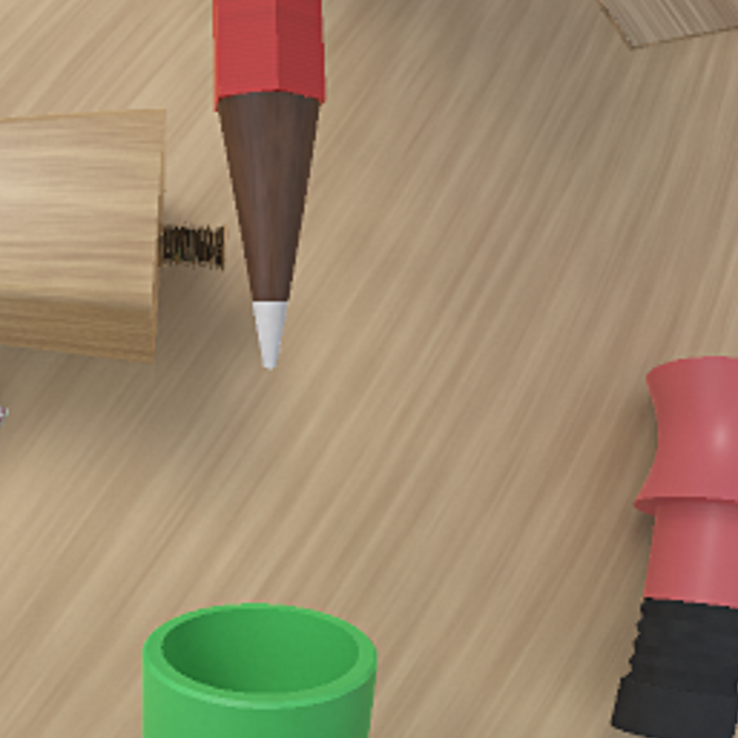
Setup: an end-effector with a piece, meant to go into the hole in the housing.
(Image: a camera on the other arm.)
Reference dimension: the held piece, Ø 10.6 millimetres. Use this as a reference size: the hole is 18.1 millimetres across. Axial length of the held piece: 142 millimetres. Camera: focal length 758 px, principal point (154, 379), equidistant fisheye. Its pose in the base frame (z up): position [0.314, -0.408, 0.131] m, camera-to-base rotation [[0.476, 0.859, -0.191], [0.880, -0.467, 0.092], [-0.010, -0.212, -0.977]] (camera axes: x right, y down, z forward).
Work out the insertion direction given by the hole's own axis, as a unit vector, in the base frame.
[0.84, -0.46, -0.31]

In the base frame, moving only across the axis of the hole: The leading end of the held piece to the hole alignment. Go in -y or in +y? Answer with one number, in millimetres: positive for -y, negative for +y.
0.6

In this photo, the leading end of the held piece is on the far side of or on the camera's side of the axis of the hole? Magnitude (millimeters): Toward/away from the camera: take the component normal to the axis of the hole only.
2.1 mm to the far side

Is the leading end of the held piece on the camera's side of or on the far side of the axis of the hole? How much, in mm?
2.1 mm to the far side

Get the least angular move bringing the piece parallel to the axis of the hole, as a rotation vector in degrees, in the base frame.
[0, 0, 0]

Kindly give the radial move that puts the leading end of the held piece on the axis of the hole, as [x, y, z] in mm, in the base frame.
[0.4, -0.6, 1.9]

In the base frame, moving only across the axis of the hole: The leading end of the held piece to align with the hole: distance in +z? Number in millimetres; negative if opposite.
1.9

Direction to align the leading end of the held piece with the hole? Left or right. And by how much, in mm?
0.0 mm

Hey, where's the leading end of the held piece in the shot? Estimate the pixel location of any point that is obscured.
(269, 367)

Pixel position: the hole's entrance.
(260, 646)

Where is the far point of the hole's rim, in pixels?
(262, 608)

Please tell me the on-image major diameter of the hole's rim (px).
197

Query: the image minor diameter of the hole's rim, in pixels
85

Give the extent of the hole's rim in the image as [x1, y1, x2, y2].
[162, 608, 358, 693]

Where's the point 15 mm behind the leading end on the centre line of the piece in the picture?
(270, 194)

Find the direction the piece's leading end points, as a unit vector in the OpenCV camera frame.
[0.00, 1.00, 0.10]

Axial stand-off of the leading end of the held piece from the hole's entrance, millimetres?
25.2 mm

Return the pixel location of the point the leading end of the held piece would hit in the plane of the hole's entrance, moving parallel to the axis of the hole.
(261, 636)

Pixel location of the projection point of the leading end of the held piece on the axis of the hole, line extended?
(269, 369)
